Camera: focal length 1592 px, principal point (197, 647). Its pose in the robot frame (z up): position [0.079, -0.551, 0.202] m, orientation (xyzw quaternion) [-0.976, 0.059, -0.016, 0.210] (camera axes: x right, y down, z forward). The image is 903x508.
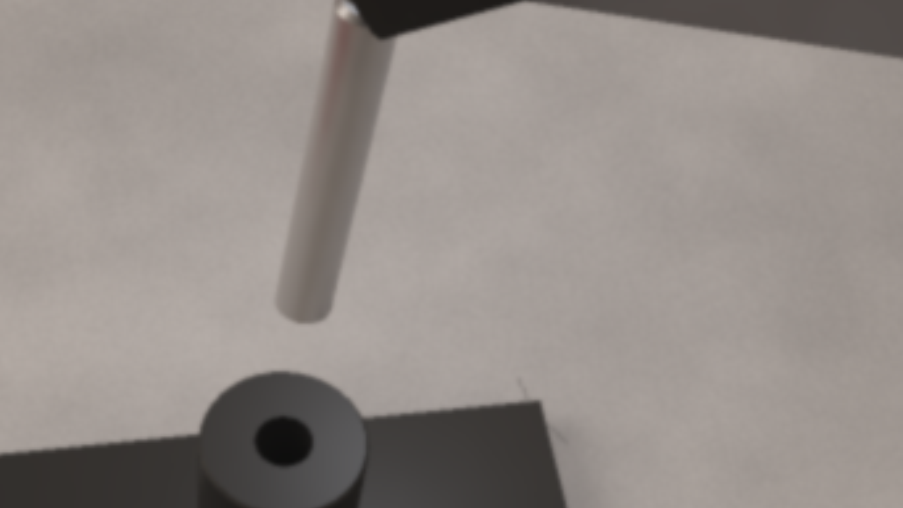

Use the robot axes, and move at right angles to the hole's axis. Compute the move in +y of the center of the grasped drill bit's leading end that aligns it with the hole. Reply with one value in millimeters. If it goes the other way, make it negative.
0.2
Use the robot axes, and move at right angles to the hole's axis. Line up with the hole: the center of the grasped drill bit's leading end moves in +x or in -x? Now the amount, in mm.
-x, 0.4 mm
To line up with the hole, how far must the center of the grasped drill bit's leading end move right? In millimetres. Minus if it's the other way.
-0.4
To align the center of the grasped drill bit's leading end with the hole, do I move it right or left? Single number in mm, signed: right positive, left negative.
-0.4
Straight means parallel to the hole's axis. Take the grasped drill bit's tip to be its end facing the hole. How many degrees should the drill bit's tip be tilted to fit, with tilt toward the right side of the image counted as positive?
5°
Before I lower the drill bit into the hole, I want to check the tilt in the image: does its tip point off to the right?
No
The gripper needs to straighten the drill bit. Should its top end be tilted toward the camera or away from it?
toward
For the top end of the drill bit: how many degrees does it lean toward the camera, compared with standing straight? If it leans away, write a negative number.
-10°
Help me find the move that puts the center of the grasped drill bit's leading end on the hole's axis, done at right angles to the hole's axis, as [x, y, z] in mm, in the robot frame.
[-0.4, 0.2, 0.0]
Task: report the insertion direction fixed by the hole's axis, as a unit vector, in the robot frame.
[0.00, 0.00, -1.00]
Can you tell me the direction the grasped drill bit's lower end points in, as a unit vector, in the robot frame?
[-0.12, -0.15, -0.98]
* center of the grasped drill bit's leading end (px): (302, 307)
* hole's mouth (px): (283, 441)
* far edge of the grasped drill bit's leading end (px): (303, 291)
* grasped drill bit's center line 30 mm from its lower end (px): (356, 62)
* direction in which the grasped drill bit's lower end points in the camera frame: [-0.11, 0.55, 0.83]
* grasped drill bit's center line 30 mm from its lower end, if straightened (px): (324, 100)
